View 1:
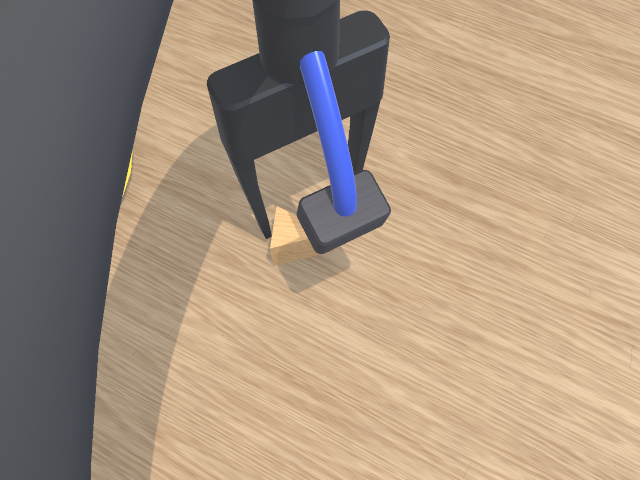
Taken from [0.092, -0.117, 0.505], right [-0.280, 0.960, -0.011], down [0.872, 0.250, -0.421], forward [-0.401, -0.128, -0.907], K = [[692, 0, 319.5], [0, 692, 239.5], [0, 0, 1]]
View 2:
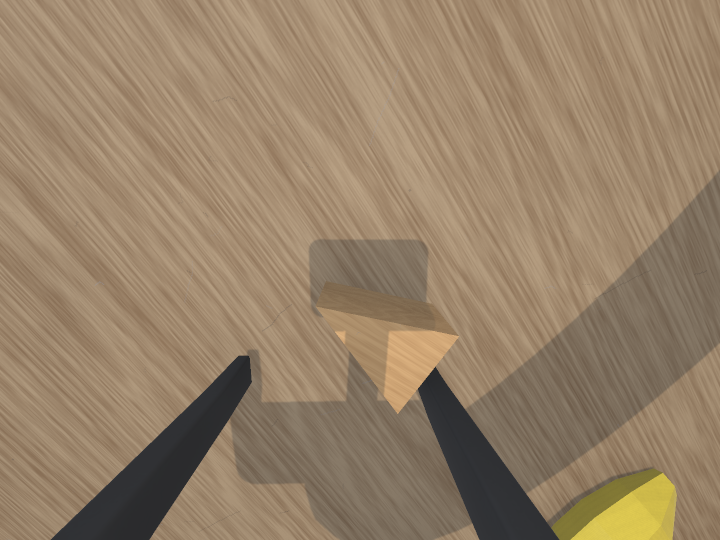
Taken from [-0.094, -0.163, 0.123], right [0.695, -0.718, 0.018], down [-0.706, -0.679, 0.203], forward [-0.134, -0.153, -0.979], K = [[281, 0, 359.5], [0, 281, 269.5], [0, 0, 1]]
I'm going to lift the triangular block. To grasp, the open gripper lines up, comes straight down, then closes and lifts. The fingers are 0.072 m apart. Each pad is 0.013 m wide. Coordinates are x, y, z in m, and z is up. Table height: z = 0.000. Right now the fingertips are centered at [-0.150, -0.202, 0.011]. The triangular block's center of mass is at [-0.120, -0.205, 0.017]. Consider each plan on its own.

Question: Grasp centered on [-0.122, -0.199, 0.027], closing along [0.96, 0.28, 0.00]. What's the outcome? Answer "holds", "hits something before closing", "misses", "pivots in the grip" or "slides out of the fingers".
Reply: holds

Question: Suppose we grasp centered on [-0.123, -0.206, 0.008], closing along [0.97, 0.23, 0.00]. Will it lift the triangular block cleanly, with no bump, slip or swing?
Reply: Yes

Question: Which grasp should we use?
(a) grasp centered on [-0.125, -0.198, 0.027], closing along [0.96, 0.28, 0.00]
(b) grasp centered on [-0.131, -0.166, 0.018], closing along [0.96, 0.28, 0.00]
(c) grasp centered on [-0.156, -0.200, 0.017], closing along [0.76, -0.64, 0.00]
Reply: (a)
